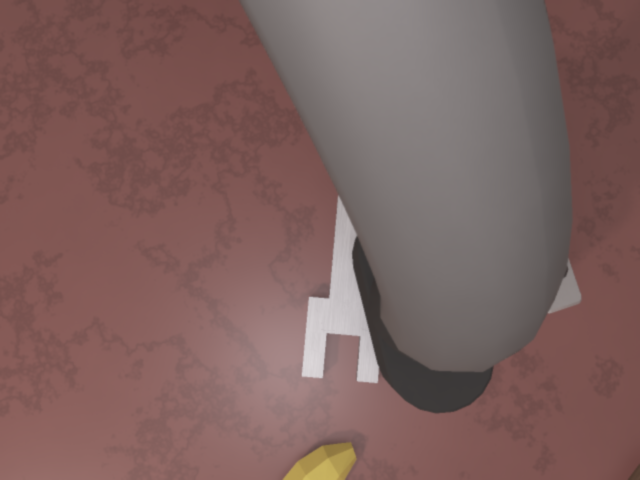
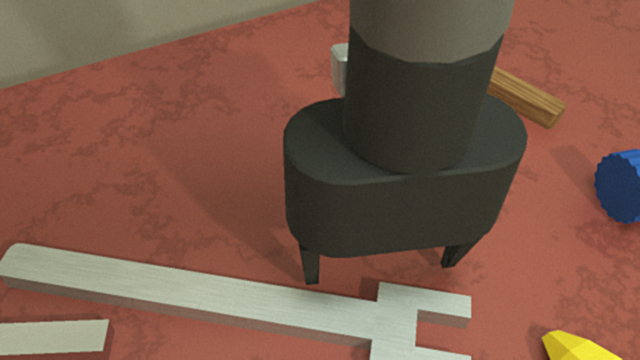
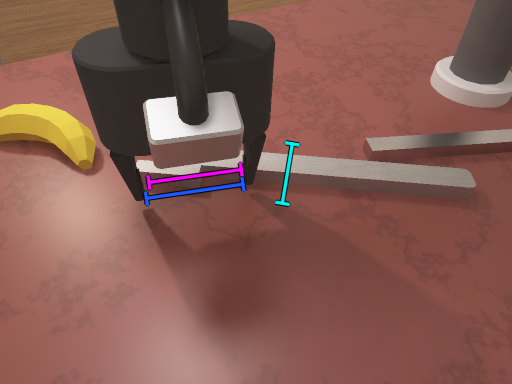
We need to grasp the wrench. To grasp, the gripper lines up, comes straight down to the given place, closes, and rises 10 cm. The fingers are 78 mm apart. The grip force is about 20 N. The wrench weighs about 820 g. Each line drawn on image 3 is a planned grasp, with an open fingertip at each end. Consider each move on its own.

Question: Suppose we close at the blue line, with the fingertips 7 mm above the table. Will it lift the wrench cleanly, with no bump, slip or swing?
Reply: No.

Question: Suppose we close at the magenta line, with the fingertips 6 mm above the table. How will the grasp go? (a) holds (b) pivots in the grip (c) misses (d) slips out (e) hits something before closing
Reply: e

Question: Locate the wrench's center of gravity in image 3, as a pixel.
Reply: (288, 169)
